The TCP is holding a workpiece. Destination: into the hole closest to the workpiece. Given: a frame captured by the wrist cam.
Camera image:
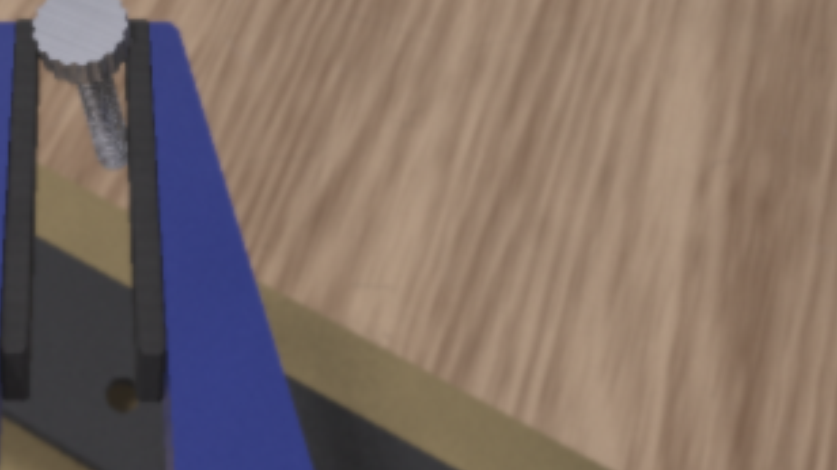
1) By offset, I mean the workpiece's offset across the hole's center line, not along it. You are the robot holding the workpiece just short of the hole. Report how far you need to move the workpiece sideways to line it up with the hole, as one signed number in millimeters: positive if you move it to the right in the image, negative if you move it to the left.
+2.2 mm

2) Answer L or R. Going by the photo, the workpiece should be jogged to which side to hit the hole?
R

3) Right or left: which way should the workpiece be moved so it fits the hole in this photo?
right

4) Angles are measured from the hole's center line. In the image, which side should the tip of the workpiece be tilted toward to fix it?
Left

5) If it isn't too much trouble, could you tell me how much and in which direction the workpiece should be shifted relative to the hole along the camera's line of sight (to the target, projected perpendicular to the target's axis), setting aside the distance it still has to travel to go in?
1.8 mm away from the camera

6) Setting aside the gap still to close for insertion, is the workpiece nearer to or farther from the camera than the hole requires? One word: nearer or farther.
nearer

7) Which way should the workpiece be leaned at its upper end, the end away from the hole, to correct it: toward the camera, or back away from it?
Toward the camera

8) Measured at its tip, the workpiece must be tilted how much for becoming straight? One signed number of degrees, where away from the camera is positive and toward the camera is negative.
+2°

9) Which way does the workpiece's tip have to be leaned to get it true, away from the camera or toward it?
Away
